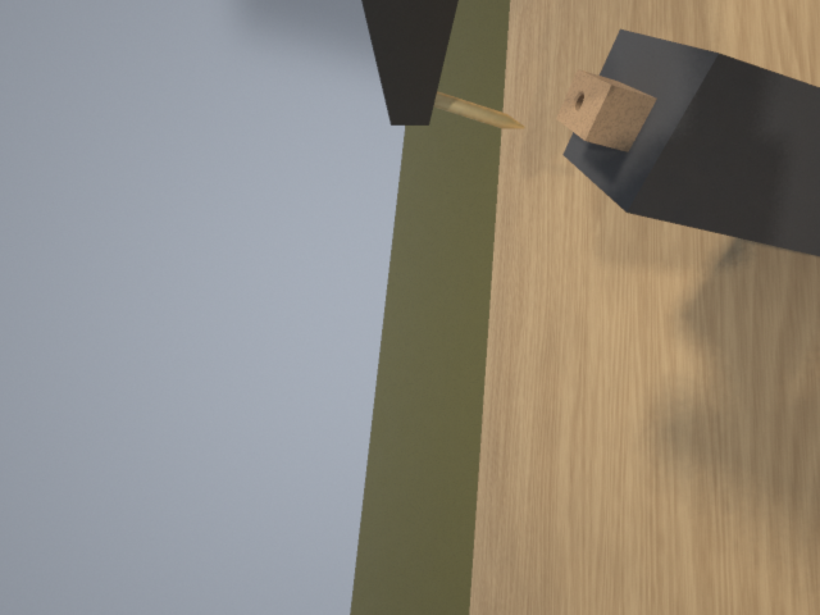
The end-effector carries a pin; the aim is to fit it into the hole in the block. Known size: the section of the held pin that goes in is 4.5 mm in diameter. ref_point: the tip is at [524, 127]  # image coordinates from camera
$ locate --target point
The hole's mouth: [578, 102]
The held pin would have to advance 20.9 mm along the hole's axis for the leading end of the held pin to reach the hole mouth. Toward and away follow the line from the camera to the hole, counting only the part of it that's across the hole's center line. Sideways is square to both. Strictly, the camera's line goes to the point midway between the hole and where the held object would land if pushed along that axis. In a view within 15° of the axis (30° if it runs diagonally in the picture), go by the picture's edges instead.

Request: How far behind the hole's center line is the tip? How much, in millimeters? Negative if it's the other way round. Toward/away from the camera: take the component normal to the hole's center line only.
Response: -12.8

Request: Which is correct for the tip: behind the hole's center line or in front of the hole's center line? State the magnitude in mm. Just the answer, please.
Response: 12.8 mm in front

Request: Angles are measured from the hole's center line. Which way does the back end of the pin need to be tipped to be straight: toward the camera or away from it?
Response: The back end needs to be tipped toward the camera.

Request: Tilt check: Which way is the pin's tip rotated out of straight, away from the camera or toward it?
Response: The tip is rotated 9° toward the camera.

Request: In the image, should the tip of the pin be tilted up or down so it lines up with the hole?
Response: up

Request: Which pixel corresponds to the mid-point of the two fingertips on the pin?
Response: [410, 102]

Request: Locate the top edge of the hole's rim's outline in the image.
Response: [581, 93]

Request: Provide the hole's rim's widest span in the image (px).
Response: 18

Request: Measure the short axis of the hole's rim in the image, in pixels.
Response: 7

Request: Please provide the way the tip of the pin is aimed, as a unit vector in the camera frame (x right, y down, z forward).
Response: [0.96, 0.26, 0.11]

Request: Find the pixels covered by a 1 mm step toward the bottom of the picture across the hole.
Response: 3.3

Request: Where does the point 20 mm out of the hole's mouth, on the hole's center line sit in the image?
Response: [525, 86]

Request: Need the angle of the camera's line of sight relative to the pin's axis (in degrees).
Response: 77

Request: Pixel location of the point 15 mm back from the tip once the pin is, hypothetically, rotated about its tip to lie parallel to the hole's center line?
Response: [480, 116]

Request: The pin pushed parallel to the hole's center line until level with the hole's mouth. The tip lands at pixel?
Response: [581, 142]

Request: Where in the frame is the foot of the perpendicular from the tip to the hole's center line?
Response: [522, 86]
